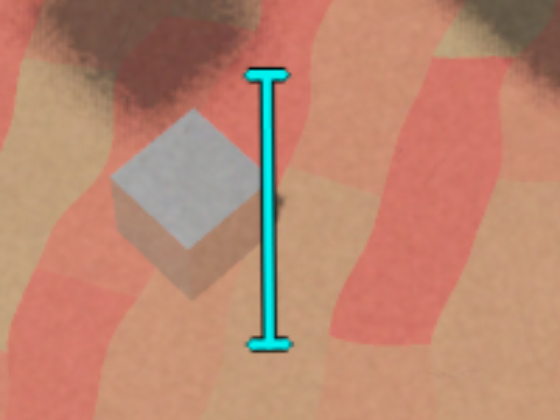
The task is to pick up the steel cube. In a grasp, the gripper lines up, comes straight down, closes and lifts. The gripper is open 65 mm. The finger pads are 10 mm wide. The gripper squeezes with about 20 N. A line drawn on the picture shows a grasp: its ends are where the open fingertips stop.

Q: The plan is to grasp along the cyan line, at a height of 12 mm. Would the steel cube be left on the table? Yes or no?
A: Yes
